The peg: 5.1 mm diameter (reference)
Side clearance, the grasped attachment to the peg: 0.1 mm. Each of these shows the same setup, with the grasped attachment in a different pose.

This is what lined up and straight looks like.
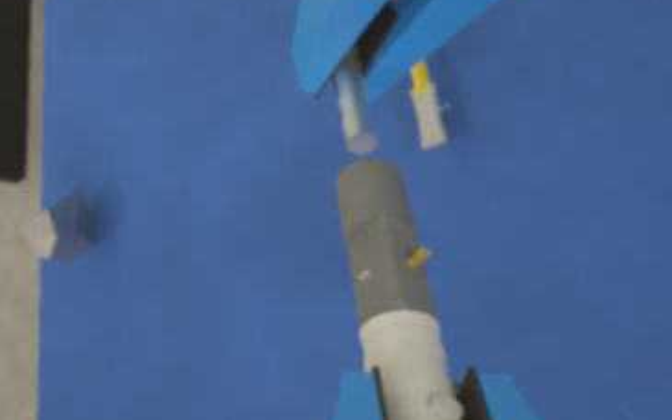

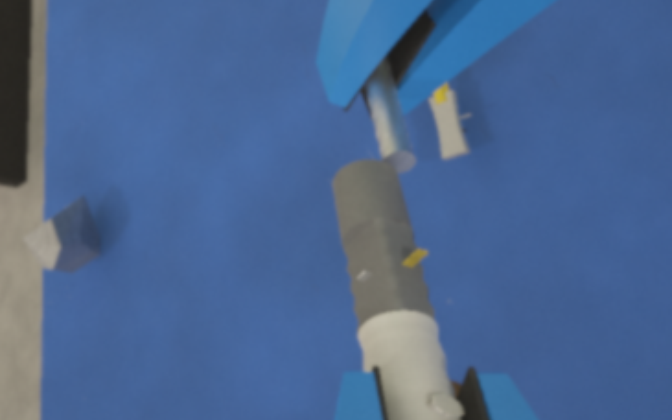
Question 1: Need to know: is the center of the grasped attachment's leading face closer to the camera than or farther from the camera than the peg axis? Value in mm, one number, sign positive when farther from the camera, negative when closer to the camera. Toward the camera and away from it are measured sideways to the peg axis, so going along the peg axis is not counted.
2.6

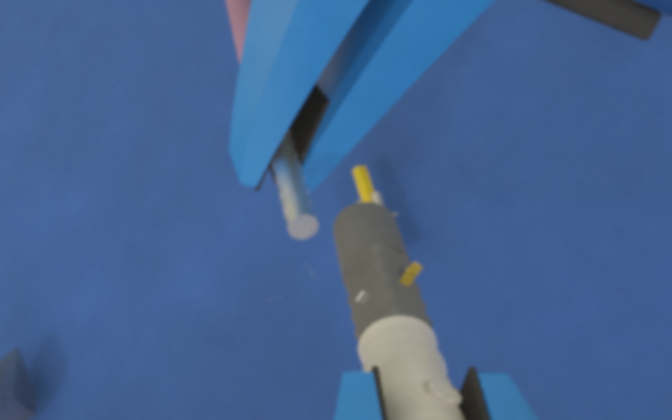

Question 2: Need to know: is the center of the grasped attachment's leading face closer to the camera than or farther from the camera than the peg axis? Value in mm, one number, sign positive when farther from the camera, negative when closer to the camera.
3.3

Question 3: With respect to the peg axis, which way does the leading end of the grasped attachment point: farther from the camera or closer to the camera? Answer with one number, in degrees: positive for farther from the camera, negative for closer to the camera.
6

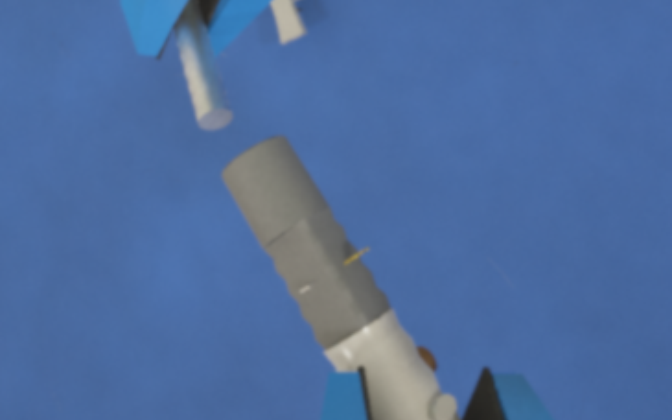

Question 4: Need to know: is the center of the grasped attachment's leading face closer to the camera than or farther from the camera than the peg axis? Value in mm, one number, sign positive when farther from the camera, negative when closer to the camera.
1.1

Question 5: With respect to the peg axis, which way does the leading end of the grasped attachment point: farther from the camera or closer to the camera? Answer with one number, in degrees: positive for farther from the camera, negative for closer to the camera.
-16

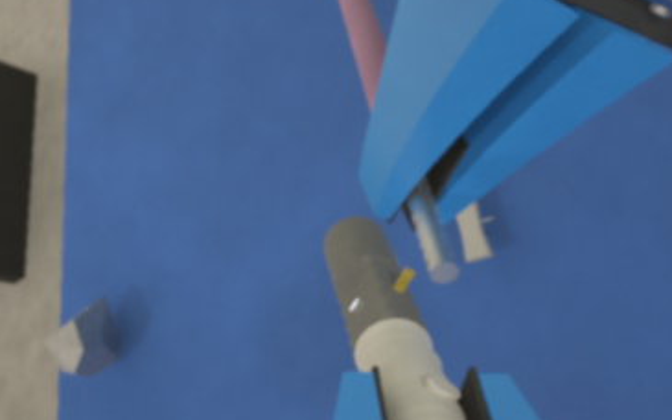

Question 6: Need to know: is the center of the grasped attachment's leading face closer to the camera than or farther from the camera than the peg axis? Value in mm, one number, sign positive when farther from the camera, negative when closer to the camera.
-13.0

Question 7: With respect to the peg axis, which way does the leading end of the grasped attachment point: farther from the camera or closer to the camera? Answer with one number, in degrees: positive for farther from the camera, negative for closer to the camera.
13

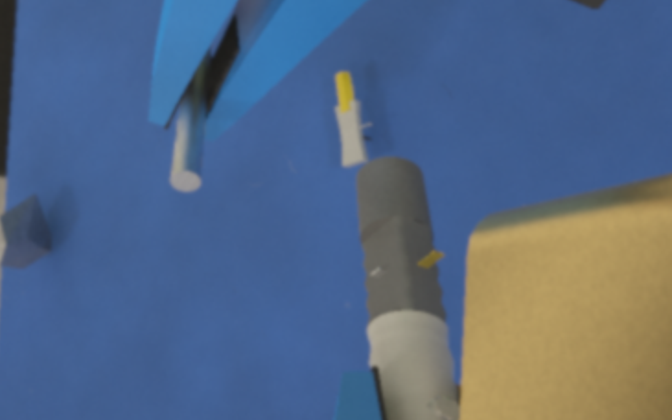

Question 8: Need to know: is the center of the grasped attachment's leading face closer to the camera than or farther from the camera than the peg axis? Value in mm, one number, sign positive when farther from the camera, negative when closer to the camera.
-2.1

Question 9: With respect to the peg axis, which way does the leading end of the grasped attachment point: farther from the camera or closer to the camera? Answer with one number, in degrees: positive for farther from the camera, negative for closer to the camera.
-1

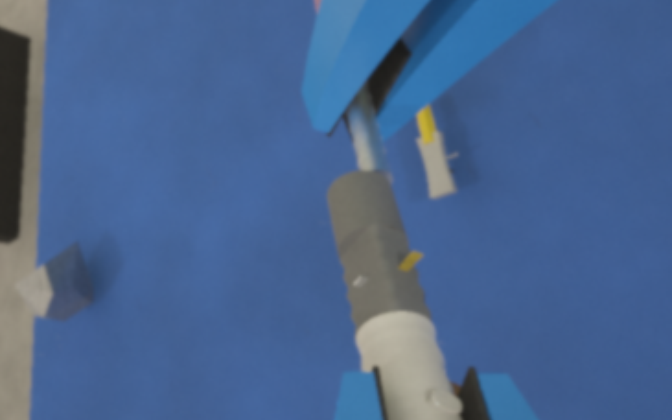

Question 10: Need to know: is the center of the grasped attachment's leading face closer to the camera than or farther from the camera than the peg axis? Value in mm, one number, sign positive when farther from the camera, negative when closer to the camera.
-1.0

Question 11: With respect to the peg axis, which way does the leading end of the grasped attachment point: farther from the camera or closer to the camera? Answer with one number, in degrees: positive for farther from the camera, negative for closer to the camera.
-1

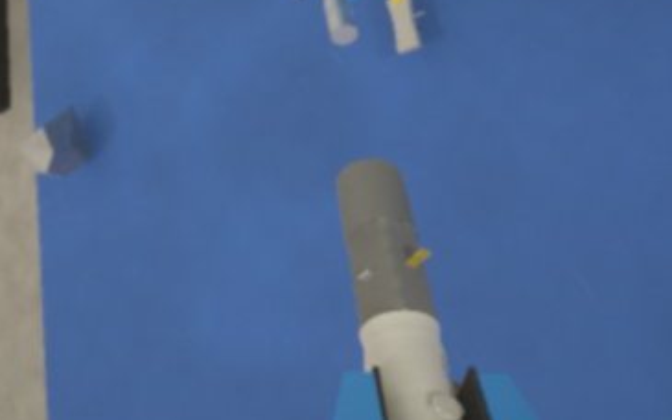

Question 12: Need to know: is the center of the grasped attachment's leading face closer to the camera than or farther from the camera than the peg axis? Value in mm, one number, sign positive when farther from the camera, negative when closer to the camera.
3.4

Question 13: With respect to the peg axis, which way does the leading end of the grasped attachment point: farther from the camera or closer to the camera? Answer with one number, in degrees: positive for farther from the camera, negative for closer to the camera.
6
